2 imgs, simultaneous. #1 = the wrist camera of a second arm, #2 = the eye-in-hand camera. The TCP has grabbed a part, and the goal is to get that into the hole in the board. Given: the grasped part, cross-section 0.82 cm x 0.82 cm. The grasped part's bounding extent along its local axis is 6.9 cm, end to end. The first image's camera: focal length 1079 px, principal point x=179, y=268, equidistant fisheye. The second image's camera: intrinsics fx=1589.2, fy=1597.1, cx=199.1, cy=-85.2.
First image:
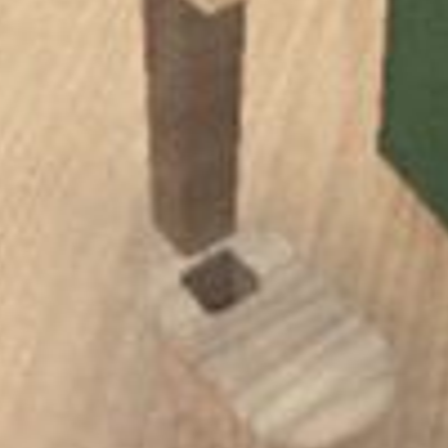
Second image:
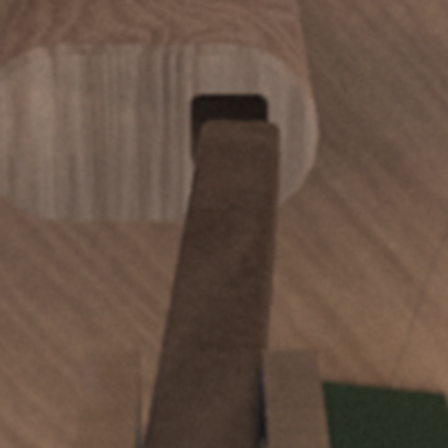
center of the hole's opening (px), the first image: x=220, y=280
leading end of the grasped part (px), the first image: x=193, y=224
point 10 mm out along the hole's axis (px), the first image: x=215, y=230
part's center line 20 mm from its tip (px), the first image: x=193, y=110
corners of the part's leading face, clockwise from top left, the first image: x=147, y=218, x=202, y=189, x=240, y=231, x=184, y=262
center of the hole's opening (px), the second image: x=228, y=131
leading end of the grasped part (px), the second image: x=240, y=157
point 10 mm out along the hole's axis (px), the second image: x=230, y=171
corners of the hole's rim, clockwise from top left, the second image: x=188, y=94, x=268, y=94, x=267, y=167, x=189, y=167
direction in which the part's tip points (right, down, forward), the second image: [0.08, -0.31, 0.95]
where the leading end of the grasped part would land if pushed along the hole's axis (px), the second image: x=238, y=110
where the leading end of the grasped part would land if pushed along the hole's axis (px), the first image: x=200, y=284
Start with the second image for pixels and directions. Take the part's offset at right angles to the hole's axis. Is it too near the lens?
Yes
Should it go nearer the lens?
No
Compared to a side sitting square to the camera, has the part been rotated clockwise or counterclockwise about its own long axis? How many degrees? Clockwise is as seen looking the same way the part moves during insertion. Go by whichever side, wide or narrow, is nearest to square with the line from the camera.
6° counterclockwise
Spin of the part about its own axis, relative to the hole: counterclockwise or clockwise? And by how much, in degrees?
0°
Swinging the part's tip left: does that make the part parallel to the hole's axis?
yes
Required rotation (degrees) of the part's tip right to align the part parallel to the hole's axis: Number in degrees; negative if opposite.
-5
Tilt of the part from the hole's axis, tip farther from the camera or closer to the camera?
closer
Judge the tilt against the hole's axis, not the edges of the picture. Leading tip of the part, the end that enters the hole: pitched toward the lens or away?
Toward the lens
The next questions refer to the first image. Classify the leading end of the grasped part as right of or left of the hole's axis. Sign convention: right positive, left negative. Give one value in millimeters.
-3
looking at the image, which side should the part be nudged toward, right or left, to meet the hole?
right
